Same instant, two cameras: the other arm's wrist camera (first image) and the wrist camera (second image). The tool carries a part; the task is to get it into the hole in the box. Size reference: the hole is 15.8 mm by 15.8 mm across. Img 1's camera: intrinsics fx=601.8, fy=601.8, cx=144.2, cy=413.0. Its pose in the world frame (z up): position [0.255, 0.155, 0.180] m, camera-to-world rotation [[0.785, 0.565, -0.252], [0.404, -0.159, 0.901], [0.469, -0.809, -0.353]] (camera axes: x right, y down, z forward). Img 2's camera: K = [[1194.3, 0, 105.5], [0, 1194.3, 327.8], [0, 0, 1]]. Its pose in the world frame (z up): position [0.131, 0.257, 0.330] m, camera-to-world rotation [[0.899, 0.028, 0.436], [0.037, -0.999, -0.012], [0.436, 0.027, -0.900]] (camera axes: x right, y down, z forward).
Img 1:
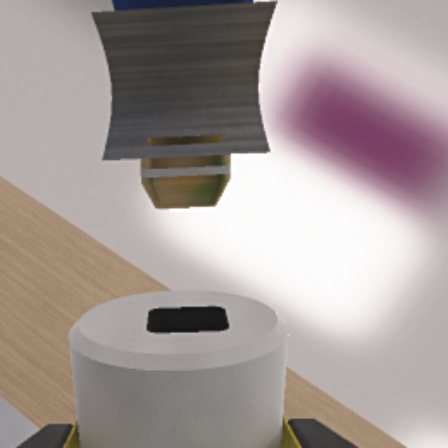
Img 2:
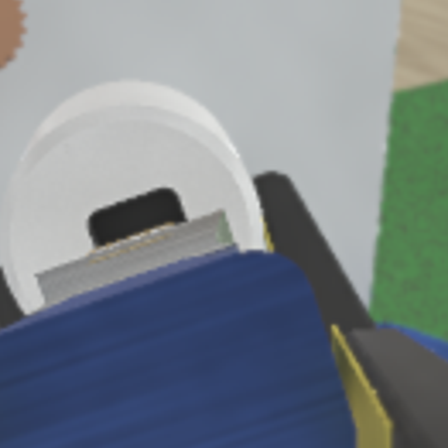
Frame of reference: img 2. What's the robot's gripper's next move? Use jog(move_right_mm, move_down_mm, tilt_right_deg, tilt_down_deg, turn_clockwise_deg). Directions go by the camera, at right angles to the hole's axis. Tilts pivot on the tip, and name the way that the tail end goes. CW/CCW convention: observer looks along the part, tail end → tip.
jog(0.0, -0.1, 0, 0, 0)

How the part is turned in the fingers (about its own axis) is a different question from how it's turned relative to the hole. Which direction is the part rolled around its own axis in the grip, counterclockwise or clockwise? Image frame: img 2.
counterclockwise
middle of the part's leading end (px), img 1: (185,203)
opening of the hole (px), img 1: (187,318)
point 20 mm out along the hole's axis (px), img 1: (185,213)
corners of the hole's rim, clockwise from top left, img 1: (148,308), (224,305), (230,331), (145,333)
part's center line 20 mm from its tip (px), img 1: (183,77)
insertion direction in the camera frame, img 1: [0.05, 0.89, 0.46]
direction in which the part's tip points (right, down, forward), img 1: [0.05, 0.89, 0.46]
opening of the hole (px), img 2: (144,243)
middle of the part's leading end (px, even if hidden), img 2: (146,278)
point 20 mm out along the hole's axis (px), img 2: (146,275)
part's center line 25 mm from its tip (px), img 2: (149,330)
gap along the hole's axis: 21.7 mm
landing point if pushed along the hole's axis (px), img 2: (144,244)
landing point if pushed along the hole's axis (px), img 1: (187,319)
